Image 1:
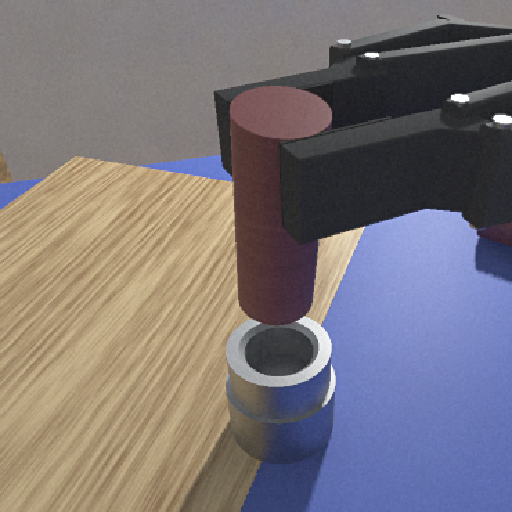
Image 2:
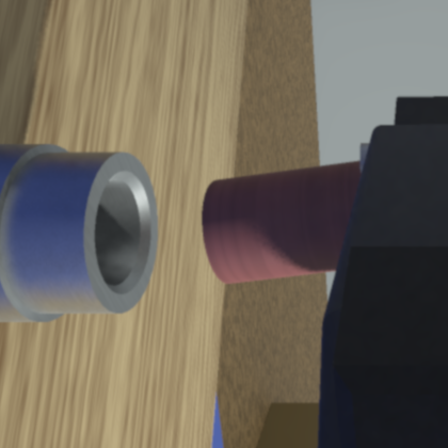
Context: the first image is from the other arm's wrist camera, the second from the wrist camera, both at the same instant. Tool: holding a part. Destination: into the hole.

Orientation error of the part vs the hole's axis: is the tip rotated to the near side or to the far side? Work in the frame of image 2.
far side
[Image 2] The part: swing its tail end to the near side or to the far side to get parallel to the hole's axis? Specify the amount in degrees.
far side, 5°
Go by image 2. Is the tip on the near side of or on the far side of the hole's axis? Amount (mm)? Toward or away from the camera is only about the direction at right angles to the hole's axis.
far side, 0.1 mm
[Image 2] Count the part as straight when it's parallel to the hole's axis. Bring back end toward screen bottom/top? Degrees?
Toward screen bottom, 7°
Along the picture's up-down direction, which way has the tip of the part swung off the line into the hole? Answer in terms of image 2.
Downward
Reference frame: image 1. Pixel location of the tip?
(275, 297)
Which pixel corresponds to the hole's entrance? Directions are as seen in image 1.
(278, 346)
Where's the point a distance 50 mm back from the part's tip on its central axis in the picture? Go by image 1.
(279, 169)
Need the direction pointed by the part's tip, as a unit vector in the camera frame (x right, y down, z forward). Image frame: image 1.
[-0.10, 0.64, 0.76]
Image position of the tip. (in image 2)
(223, 231)
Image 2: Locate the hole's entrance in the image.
(125, 232)
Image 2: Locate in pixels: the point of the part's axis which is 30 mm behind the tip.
(346, 215)
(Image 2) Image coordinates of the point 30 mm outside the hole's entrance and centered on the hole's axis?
(250, 232)
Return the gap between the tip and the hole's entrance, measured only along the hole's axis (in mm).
23.7 mm
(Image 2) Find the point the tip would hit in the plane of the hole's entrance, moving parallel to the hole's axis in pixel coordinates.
(125, 231)
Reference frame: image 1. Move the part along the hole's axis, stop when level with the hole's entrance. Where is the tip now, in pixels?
(278, 347)
